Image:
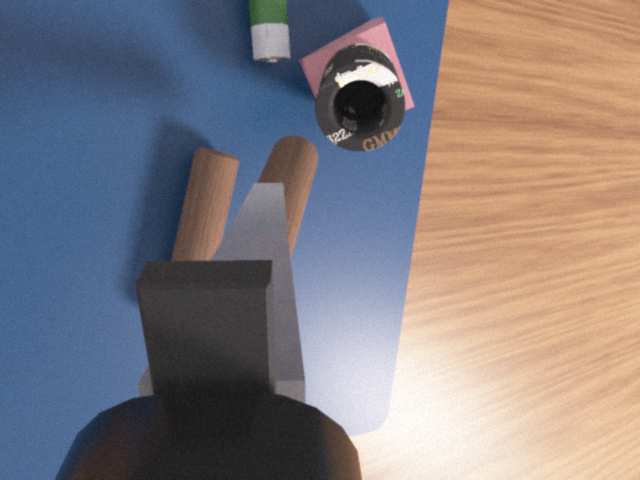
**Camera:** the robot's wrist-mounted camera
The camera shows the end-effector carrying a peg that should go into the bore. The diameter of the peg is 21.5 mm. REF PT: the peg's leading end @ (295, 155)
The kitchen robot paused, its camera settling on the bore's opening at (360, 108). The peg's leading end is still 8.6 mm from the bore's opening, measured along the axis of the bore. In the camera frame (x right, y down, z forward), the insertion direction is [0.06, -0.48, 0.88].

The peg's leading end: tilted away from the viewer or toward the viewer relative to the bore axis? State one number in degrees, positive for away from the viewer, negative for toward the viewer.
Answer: -8

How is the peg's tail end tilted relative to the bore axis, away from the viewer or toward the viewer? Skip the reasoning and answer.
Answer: away

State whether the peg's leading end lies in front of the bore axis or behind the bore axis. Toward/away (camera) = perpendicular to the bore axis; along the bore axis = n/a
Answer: behind

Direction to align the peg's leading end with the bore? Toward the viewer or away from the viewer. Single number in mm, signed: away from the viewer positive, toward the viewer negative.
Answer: -23.7
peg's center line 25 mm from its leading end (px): (285, 182)
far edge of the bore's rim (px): (354, 135)
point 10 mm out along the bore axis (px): (360, 114)
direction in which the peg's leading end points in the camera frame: [0.13, -0.58, 0.80]
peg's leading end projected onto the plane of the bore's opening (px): (297, 149)
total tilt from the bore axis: 8 degrees
